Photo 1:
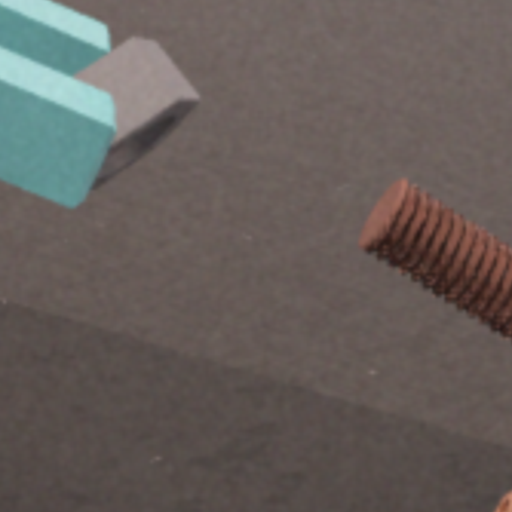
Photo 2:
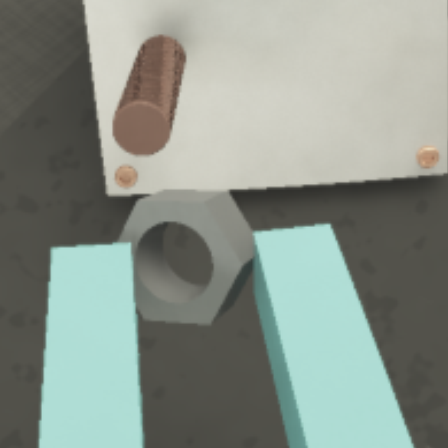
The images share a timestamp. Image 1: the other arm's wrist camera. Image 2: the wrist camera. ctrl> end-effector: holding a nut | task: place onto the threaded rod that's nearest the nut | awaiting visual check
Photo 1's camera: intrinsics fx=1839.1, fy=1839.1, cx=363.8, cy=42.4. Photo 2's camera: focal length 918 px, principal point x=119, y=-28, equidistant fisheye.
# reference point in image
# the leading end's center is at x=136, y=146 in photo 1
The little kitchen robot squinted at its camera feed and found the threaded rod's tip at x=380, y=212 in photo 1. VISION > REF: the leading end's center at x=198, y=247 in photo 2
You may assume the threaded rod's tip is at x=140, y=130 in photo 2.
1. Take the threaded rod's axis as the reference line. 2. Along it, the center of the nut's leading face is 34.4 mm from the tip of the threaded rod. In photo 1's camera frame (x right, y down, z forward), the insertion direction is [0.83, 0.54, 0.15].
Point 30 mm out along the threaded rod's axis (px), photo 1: x=198, y=98
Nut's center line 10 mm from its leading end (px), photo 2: x=174, y=262
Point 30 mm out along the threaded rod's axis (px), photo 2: x=120, y=199
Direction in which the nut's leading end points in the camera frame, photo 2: [0.46, 0.04, 0.89]
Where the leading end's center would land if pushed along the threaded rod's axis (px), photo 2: x=208, y=160
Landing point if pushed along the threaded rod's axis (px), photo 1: x=356, y=282

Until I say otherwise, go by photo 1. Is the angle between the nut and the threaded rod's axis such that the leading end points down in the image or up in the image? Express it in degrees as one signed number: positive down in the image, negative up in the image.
19.5

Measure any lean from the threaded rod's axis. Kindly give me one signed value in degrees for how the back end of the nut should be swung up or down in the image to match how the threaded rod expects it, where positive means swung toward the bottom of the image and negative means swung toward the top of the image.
+19.5°

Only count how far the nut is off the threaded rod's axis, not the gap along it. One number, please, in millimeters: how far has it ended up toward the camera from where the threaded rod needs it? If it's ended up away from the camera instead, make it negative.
+10.7 mm

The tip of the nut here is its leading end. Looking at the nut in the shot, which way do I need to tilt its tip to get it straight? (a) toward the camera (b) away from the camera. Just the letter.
b

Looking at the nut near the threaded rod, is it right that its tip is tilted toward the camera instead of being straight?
Yes
